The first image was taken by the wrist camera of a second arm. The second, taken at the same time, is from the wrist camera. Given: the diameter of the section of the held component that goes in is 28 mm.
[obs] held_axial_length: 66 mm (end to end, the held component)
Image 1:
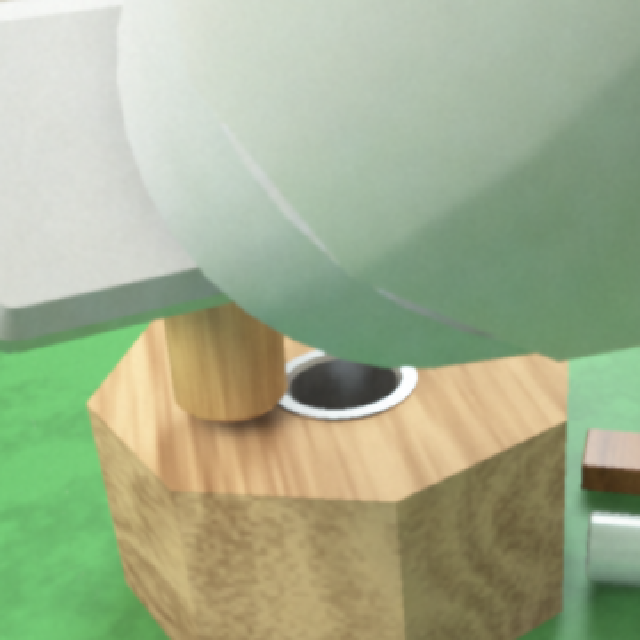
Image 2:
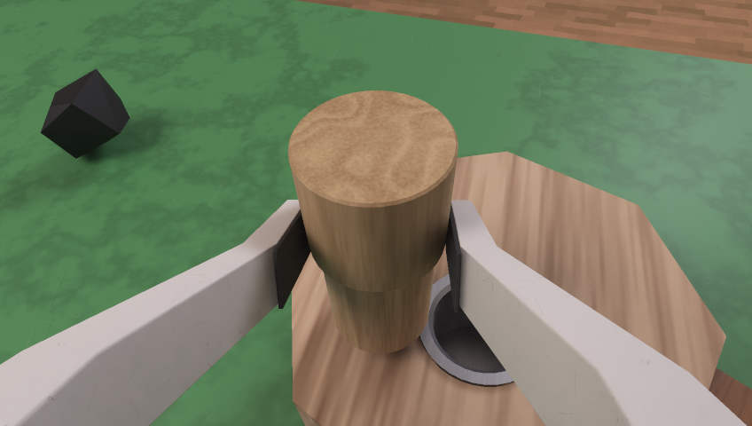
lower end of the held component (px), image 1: [231, 396]
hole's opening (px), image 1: [343, 379]
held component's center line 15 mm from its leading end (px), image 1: [226, 342]
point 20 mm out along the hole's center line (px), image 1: [337, 309]
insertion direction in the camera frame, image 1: [0.06, 0.89, 0.46]
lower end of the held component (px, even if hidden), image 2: [380, 310]
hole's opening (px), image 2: [481, 321]
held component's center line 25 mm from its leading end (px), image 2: [378, 263]
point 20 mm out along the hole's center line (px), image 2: [490, 284]
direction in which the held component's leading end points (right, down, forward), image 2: [0.03, 0.64, 0.77]
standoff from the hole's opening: 3.3 mm
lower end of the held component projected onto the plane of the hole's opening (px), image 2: [381, 316]
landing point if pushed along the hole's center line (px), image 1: [233, 407]

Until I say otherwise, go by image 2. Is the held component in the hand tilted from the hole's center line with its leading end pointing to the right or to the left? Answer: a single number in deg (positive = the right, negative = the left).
-2

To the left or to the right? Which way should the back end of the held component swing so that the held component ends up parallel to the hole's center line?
left

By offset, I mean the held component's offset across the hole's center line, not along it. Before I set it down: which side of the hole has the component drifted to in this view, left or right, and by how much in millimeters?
Left, 29.4 millimeters

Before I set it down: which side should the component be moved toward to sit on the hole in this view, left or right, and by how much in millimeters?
Right, 29.4 millimeters

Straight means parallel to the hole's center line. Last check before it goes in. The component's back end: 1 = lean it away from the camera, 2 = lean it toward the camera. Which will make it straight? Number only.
1

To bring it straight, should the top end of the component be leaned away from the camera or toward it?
Lean it 2 degrees away from the camera.

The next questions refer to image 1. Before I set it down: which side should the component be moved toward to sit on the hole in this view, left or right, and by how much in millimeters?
Right, 28.4 millimeters

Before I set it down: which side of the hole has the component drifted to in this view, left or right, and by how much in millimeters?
Left, 28.4 millimeters

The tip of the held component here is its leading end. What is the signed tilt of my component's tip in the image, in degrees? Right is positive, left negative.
-2°

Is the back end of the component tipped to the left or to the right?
right
